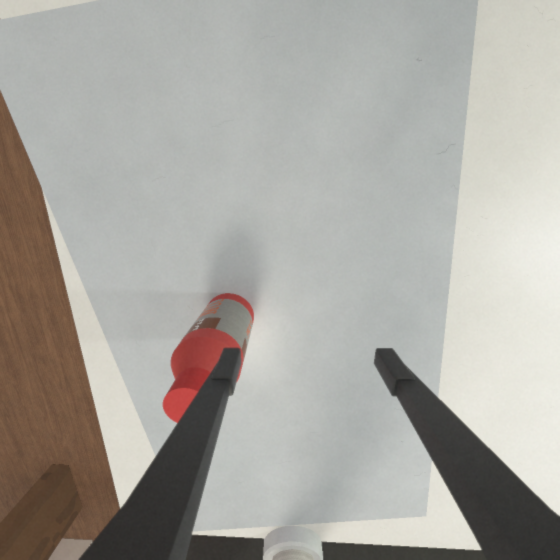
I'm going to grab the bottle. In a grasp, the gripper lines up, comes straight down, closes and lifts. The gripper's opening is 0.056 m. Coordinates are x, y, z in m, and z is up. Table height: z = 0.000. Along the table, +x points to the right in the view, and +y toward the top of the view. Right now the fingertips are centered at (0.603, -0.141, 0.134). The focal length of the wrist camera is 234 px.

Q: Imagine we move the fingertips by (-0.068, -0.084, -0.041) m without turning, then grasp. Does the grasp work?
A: No
